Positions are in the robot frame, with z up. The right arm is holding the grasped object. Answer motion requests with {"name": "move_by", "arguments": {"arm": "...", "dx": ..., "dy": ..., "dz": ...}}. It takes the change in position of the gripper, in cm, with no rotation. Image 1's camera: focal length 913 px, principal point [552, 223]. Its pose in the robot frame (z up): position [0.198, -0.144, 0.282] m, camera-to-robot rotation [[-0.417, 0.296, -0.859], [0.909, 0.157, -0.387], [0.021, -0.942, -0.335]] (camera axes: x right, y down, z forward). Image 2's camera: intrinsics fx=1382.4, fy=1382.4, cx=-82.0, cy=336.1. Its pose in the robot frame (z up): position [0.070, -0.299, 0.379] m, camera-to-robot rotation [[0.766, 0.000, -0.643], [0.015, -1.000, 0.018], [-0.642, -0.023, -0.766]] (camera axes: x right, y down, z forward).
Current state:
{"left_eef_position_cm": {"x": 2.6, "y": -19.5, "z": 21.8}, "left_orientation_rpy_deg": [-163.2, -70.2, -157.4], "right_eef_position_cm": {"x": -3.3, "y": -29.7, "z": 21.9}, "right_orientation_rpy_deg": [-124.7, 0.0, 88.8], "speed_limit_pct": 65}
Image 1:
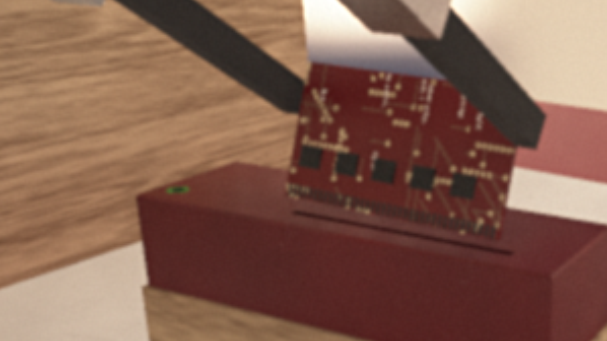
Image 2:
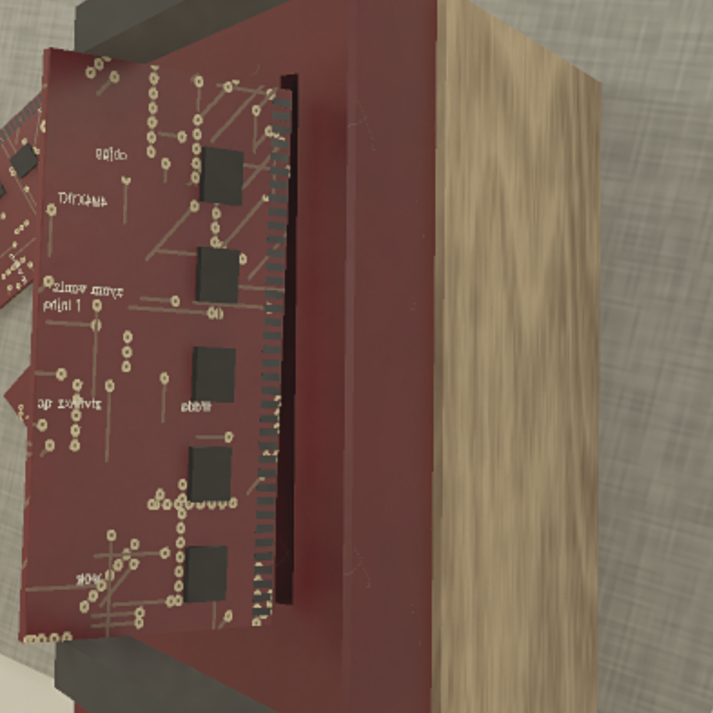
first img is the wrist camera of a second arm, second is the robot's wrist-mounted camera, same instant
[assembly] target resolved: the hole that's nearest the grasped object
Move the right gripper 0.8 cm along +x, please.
{"name": "move_by", "arguments": {"arm": "right", "dx": 0.8, "dy": 0.0, "dz": 0.0}}

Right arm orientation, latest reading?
[-124.7, 0.0, 88.8]
